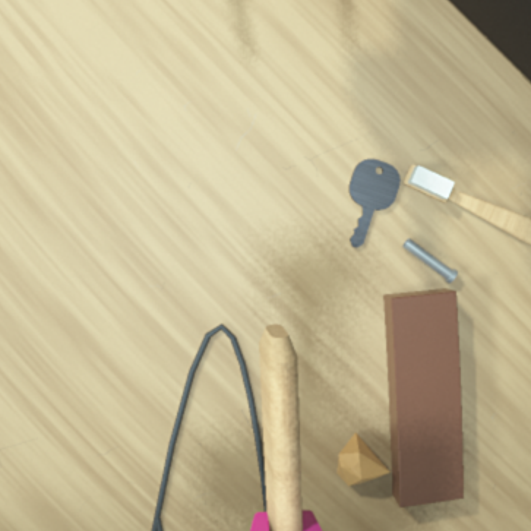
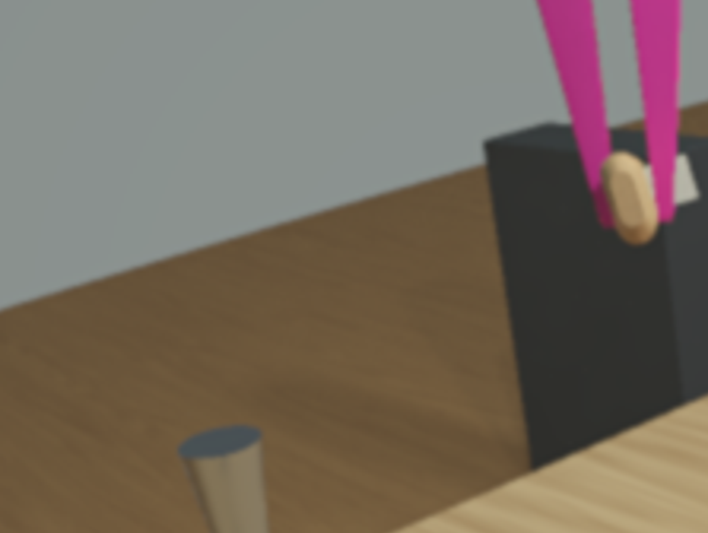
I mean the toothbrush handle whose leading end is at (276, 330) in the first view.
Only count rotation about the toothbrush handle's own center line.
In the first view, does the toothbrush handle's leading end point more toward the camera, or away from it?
Toward
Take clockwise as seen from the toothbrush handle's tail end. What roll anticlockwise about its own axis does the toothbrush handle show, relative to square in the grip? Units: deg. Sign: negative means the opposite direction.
-10.8
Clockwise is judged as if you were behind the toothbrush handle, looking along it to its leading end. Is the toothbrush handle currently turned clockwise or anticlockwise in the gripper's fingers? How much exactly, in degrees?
Clockwise, 10.8 degrees
